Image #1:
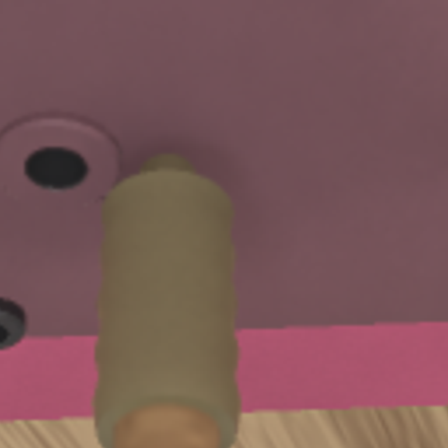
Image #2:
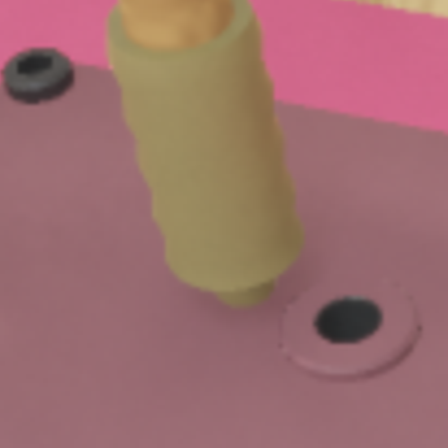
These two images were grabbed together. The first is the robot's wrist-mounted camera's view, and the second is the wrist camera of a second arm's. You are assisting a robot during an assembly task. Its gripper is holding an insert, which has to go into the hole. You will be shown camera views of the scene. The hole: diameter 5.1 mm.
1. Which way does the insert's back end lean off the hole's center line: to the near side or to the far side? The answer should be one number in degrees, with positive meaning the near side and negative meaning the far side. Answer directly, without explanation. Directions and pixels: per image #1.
0
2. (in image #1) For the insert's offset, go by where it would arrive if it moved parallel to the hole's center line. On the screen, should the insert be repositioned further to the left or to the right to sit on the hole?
It should be repositioned further to the left.
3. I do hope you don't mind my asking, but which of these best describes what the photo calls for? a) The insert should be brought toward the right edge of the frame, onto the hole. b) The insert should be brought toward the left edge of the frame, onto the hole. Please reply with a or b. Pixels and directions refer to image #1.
b
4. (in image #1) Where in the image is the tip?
x=167, y=172
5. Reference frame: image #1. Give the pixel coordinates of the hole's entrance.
x=56, y=169
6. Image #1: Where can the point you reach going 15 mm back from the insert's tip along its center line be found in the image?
x=167, y=318
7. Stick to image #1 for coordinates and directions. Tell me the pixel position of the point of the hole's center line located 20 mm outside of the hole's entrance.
x=41, y=369
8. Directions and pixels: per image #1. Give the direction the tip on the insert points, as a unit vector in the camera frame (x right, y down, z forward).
[0.00, -0.72, 0.70]
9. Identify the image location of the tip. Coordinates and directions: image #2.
x=246, y=287
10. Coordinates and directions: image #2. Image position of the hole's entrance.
x=348, y=319
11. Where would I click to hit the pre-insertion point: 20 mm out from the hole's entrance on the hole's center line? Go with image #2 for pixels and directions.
x=307, y=111
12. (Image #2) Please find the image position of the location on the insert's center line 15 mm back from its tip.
x=208, y=136
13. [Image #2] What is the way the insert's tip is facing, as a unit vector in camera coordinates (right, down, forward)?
[0.04, 0.64, 0.77]
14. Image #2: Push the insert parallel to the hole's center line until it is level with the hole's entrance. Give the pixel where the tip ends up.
x=246, y=289
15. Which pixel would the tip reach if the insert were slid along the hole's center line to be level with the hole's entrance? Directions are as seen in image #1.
x=167, y=171
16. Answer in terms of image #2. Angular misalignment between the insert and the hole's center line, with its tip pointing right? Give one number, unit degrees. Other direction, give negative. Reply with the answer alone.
0
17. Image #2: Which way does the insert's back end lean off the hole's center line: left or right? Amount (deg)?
0 deg
